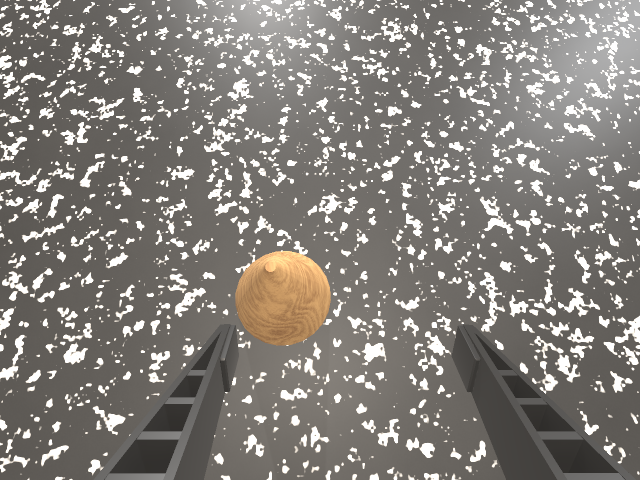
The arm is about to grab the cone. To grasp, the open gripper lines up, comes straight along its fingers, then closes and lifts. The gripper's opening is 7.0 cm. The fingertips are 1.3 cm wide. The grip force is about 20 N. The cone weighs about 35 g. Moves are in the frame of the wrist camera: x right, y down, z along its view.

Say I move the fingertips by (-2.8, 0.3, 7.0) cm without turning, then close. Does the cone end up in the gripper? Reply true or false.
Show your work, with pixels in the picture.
Open fingertips: (211, 310) and (351, 310)
Their height above the table: 3.0 cm
Way in: clear.
The fingers overlap it by 0.6 cm from their tips.
They meet a corner or a slope.
That's too steep for friction to hold.
Answer: false

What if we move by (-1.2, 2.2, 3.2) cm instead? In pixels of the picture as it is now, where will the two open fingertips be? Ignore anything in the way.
(224, 375) and (397, 375)

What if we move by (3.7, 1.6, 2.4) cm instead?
(346, 367) and (528, 367)

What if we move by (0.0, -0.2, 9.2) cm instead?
(272, 294) and (397, 294)

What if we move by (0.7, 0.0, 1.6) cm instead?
(266, 329) and (458, 329)
